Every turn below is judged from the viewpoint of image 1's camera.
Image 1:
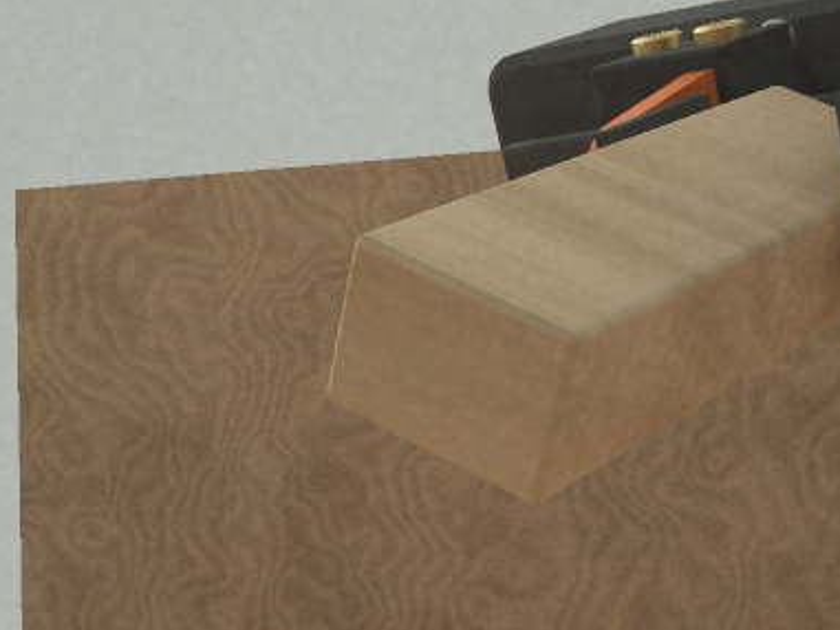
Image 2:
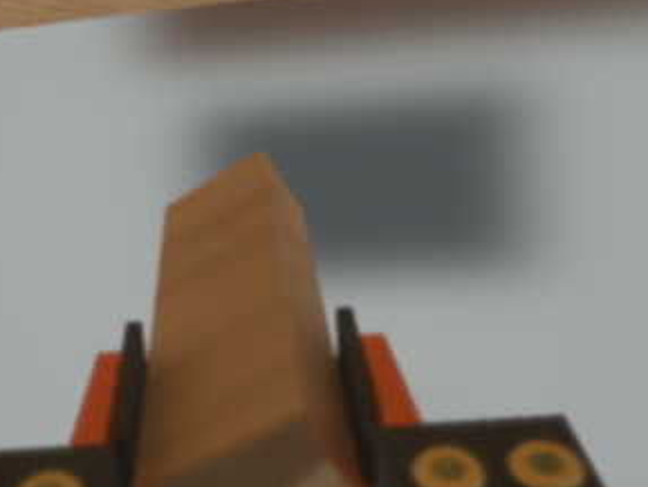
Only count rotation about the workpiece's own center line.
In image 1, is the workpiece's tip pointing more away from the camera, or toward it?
toward
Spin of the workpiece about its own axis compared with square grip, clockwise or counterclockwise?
clockwise
